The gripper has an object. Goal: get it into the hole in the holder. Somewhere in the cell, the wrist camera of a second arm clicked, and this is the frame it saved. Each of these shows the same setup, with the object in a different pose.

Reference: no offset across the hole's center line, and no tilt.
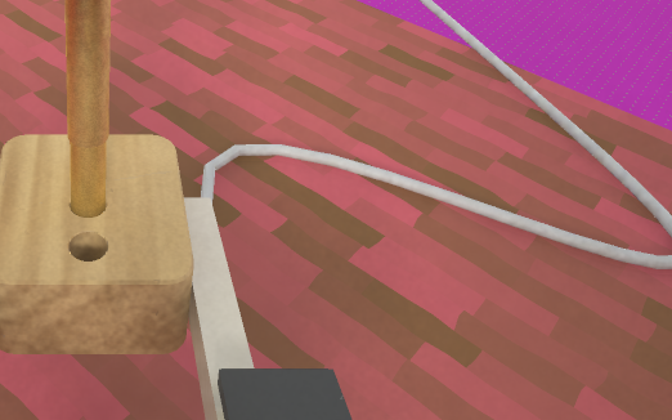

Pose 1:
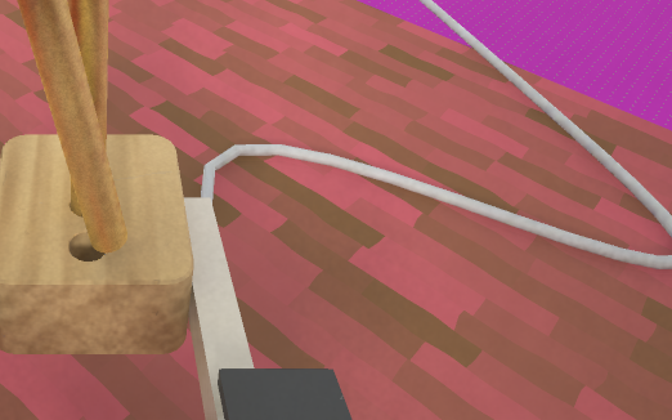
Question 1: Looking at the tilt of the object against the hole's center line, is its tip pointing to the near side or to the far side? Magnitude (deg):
Far side, 2°
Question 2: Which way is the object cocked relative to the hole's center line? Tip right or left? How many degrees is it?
Right, 12°
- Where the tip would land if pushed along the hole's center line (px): (108, 252)

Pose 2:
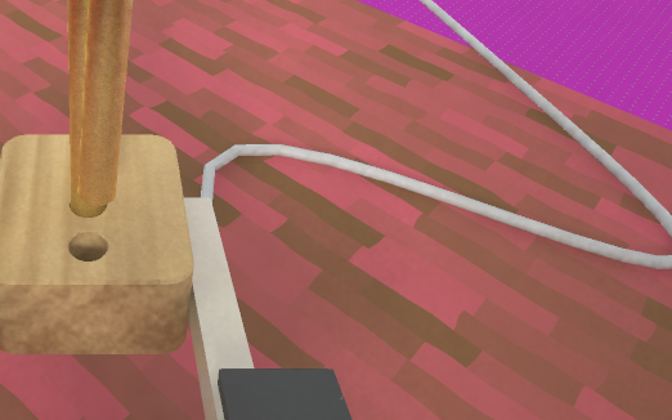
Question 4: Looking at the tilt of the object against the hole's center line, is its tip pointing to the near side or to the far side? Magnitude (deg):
Near side, 1°
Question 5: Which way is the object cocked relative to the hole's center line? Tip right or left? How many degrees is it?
Left, 3°
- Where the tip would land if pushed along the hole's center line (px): (96, 235)

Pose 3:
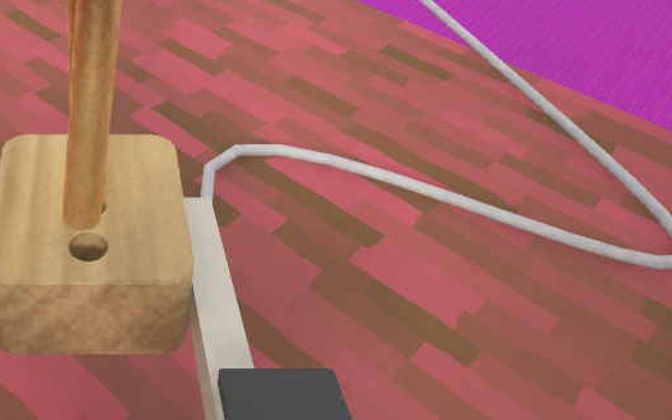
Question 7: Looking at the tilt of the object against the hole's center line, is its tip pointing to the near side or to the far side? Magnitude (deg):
Near side, 3°
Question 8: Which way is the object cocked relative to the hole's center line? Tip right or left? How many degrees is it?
Left, 4°
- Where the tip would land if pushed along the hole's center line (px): (81, 250)

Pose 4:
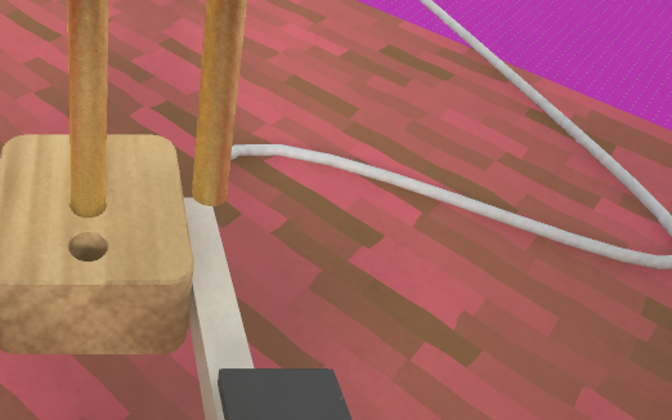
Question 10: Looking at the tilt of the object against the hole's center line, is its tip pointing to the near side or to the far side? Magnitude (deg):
Near side, 2°
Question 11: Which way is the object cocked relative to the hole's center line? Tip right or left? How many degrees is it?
Right, 1°
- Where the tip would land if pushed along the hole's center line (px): (208, 198)

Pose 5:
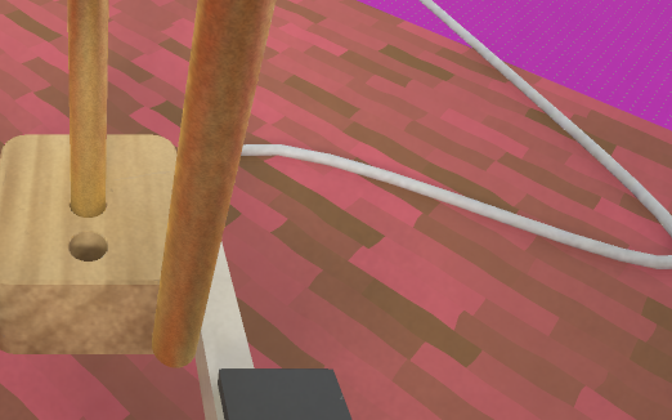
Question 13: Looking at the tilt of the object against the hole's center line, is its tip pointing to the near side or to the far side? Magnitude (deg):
Far side, 11°
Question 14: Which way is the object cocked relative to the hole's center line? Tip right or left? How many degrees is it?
Left, 1°
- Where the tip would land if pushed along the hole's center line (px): (172, 363)

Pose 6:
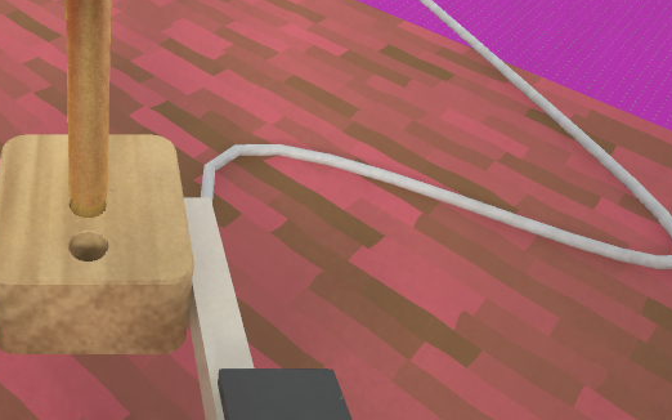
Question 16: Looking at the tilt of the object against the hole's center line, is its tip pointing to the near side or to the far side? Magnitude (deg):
0°
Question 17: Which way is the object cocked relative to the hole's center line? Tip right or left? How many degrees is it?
0°
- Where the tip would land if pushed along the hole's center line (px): (88, 240)

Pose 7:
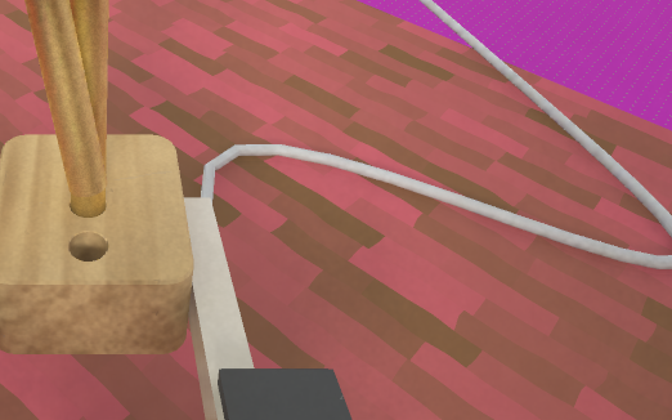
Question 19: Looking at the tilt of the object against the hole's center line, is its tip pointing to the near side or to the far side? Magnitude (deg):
Near side, 8°
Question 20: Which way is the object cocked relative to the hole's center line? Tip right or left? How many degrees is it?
Right, 11°
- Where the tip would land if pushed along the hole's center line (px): (88, 245)
